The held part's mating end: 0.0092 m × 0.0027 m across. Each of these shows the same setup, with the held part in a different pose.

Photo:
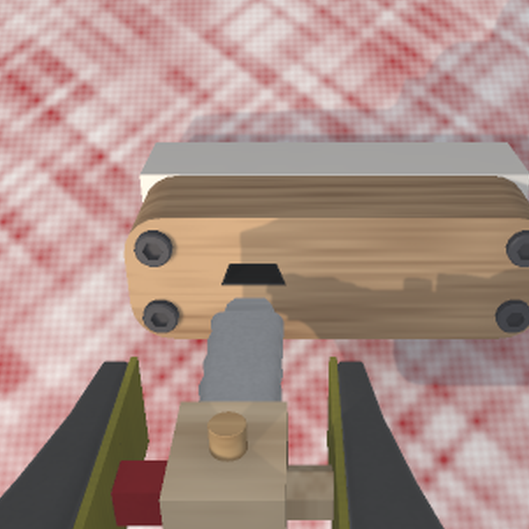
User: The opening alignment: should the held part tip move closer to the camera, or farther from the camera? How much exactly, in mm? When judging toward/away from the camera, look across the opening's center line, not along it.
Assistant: 0.0 mm
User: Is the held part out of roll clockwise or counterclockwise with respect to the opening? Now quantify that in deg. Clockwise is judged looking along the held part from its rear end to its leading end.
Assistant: 0°
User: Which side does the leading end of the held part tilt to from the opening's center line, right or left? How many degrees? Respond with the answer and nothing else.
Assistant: 0°
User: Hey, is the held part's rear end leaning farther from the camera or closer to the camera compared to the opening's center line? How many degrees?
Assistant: 0°
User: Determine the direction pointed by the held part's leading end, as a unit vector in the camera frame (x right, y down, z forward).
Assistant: [0.00, -0.50, 0.86]

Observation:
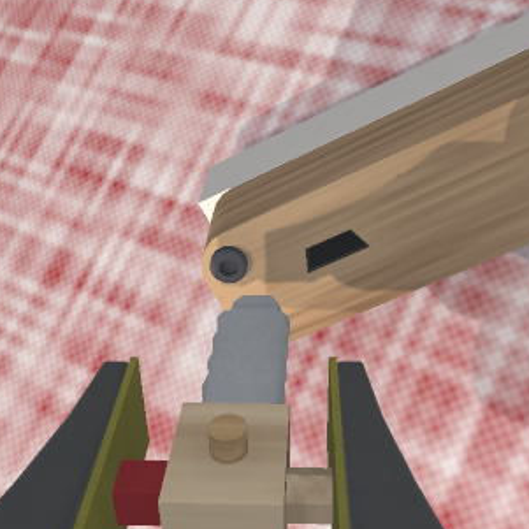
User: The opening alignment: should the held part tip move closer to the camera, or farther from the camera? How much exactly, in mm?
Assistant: closer, 6.2 mm
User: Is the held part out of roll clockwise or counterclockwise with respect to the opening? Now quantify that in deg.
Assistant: clockwise, 26°
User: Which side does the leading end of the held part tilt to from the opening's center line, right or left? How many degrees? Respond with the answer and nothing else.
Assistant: right, 2°
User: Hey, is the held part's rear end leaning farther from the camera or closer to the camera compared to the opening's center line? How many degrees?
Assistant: farther, 1°
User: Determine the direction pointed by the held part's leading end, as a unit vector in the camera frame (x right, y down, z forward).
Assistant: [0.03, -0.52, 0.86]

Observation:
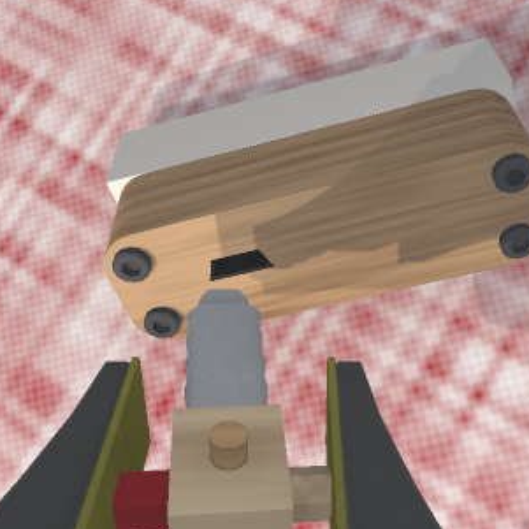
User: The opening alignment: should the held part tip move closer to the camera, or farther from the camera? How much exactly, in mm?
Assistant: closer, 0.9 mm
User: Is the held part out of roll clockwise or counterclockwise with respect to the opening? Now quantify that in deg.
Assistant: clockwise, 17°
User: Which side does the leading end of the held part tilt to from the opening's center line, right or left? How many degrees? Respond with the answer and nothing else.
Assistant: left, 3°
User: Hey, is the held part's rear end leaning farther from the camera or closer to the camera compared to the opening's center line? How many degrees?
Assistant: closer, 6°
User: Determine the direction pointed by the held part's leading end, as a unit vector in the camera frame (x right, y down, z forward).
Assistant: [-0.10, -0.56, 0.82]

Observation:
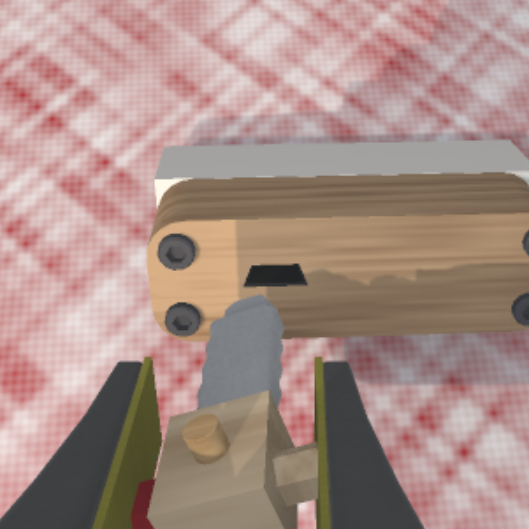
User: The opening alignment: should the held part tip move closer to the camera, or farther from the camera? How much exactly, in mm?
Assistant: farther, 0.5 mm
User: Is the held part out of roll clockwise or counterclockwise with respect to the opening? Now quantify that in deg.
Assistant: counterclockwise, 19°
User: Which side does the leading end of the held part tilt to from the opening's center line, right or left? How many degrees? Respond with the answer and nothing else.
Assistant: right, 3°
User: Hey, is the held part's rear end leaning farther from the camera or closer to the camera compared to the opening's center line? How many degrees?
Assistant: 0°
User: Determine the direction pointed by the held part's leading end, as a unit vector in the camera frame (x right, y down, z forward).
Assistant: [0.00, -0.50, 0.86]
